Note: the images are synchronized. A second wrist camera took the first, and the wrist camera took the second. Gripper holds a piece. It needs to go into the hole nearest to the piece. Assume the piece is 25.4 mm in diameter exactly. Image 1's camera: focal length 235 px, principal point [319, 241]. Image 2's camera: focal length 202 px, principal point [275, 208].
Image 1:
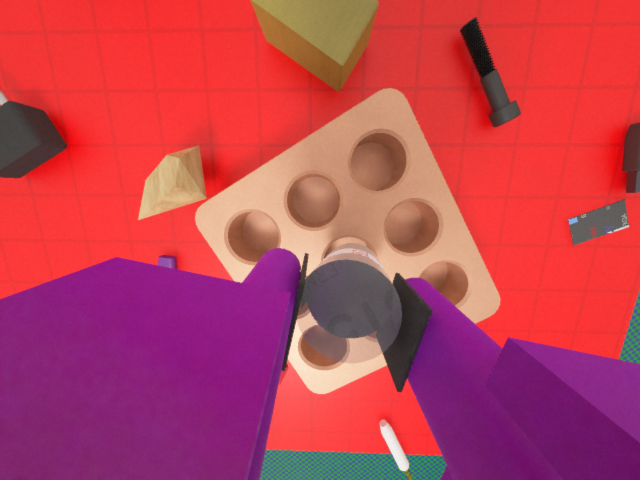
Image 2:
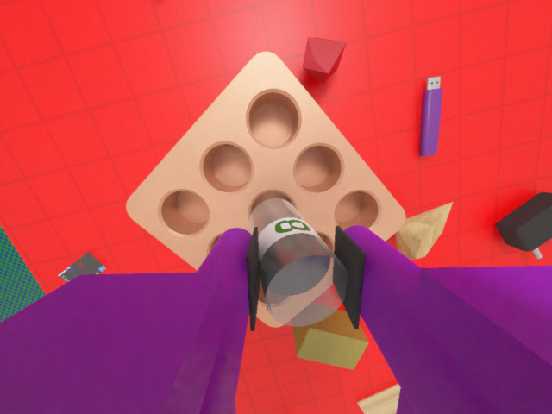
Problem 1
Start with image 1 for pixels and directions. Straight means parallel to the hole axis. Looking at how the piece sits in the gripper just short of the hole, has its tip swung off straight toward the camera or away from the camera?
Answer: Its tip has swung 9° away from the camera.
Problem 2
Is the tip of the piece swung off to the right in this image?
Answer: Yes.
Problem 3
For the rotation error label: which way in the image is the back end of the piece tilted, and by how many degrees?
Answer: Left, 5°
